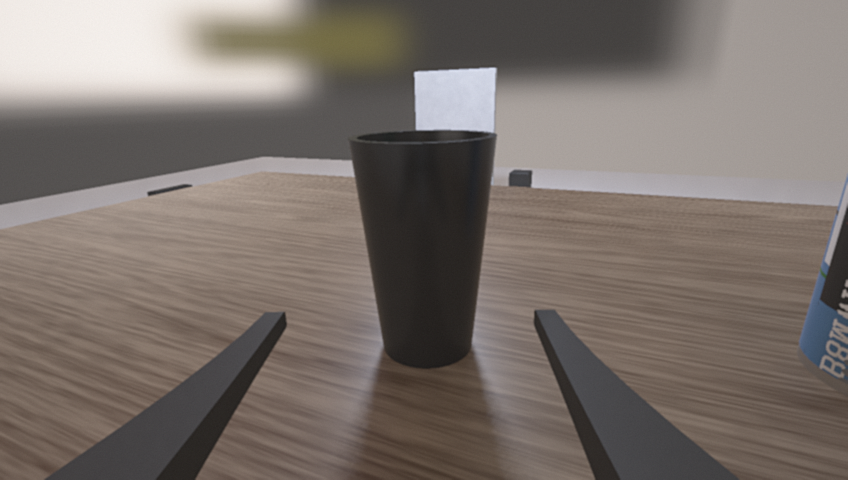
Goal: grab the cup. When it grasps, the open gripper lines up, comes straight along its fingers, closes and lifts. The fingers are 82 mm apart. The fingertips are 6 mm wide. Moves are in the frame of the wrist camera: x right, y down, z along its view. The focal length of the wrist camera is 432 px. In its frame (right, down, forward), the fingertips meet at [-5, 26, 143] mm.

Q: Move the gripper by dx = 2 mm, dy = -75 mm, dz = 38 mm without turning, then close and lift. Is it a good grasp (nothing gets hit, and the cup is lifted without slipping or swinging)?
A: No.
